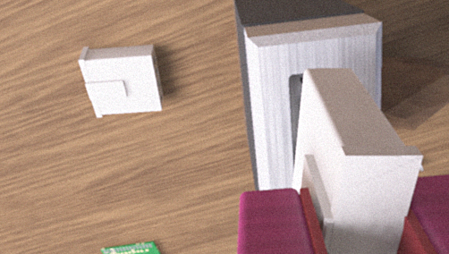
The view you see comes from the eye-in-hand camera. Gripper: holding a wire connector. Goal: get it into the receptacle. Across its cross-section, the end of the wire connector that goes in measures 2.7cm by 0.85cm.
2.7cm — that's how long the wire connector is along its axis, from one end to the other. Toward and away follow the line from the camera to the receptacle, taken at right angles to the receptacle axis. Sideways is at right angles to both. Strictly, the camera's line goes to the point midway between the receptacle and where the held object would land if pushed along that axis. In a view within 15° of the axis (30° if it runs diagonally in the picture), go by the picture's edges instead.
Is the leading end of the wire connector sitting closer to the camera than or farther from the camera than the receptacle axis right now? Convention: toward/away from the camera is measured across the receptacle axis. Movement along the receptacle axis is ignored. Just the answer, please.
closer
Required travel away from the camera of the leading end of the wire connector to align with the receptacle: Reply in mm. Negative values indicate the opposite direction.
4.4
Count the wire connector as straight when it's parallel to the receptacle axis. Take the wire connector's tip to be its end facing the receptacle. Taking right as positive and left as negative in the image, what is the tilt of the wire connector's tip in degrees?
4°
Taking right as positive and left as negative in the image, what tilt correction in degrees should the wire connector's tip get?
-4°
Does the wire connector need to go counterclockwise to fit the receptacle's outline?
Yes
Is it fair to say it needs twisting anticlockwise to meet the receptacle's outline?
Yes
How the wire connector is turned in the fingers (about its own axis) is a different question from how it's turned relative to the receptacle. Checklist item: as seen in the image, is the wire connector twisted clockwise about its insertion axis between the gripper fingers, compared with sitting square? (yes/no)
Yes
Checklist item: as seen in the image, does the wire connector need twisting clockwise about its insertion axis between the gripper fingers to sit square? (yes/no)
No
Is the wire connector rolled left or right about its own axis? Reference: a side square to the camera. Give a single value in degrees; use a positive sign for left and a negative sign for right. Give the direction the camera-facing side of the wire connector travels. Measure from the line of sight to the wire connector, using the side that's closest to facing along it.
-24
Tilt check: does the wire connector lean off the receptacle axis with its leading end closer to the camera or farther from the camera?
closer
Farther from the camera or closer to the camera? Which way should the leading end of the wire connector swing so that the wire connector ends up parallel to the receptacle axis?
farther
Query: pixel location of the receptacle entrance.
[312, 133]
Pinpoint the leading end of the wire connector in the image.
[320, 132]
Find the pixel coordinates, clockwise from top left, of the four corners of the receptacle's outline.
[287, 74], [332, 70], [335, 187], [295, 190]
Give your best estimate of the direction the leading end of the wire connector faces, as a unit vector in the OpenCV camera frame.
[0.03, -0.47, 0.88]
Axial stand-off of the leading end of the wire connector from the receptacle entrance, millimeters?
9.3 mm
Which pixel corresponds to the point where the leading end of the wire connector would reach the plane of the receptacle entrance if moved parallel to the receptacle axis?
[310, 114]
